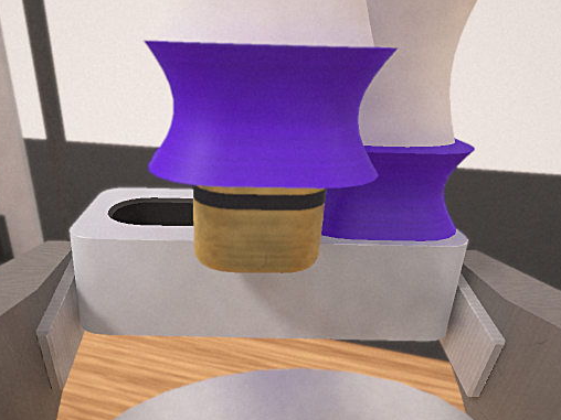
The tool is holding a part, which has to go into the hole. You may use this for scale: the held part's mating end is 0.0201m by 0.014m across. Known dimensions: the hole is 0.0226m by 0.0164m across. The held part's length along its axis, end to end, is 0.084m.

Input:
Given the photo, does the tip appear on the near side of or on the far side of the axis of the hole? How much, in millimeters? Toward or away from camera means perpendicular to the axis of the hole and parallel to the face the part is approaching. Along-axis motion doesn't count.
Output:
25.0 mm to the near side
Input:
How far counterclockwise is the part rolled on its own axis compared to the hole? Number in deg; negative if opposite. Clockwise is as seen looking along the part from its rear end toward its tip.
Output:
2
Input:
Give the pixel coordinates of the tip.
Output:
[255, 254]
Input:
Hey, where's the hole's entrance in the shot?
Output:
[167, 210]
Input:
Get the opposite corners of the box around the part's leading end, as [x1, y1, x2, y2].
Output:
[197, 239, 314, 273]
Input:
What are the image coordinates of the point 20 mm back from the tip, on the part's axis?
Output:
[262, 130]
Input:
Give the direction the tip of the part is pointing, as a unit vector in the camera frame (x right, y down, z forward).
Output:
[-0.03, 0.91, 0.41]
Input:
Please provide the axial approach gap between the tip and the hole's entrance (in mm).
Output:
1.0
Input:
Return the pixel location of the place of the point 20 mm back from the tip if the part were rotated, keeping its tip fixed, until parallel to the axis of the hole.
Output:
[262, 130]
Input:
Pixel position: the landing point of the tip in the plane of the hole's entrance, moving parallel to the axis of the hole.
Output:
[255, 260]
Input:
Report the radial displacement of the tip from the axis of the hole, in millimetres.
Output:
29.7
